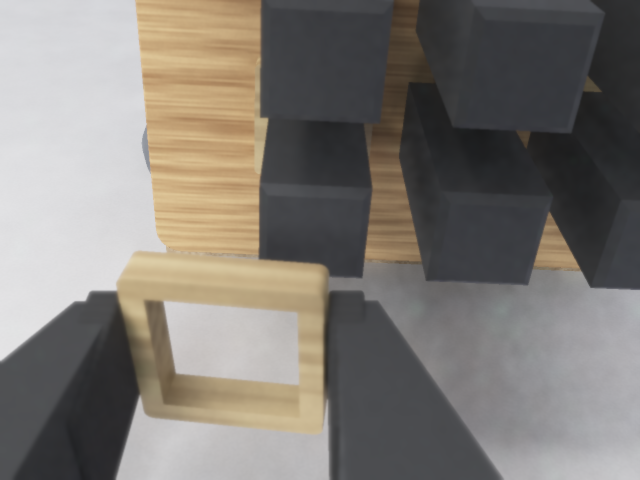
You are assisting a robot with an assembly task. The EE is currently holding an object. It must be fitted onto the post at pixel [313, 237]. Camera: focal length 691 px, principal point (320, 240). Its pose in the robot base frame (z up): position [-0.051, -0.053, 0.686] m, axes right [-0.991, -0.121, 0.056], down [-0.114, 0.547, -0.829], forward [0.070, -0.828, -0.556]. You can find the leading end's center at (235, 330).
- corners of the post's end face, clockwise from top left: (267, 195), (363, 199), (355, 276), (266, 272)
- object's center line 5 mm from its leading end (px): (228, 353)
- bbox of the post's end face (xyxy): [266, 195, 363, 276]
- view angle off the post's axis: 34°
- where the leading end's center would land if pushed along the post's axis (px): (248, 240)
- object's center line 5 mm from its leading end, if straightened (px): (232, 352)
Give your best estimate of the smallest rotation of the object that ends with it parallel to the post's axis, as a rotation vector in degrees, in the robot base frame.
[2, 0, 7]
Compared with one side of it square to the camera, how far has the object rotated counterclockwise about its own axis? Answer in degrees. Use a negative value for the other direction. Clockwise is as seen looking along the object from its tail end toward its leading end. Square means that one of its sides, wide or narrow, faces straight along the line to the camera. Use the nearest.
17
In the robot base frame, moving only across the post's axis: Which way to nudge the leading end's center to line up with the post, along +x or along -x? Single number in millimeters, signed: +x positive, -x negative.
-11.9
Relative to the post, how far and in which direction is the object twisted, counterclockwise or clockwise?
It's twisted 3° counterclockwise.
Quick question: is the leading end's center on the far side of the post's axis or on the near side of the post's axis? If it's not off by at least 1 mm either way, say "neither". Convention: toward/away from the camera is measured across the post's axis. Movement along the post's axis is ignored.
far side
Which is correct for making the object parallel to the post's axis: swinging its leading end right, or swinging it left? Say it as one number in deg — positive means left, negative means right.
7
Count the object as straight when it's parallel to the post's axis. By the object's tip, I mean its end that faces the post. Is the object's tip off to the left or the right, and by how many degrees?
The right, 7°
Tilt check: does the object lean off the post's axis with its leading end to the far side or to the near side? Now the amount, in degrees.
near side, 2°
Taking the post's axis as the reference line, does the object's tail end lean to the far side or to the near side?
far side
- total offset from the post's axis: 12.1 mm
